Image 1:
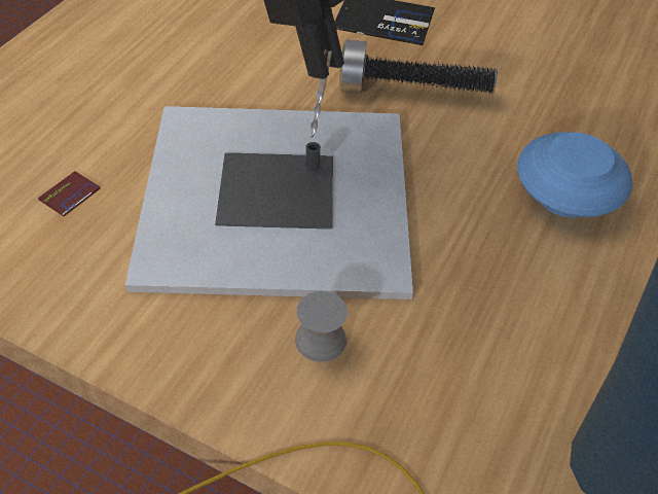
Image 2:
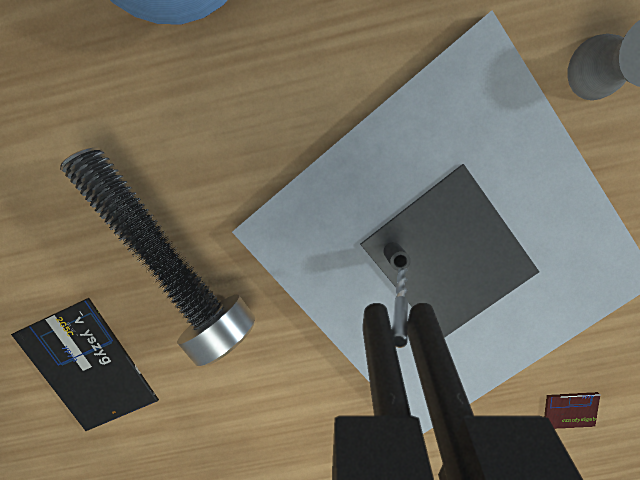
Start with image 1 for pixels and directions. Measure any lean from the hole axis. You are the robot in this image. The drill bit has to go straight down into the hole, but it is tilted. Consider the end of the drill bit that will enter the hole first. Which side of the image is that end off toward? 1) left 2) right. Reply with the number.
1
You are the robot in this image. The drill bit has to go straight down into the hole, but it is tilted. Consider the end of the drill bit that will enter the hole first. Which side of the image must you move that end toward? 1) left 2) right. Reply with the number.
2
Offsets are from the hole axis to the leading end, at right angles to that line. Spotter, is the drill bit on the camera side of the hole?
No
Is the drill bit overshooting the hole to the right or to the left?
left
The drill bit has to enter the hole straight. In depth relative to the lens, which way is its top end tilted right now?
Away from the lens
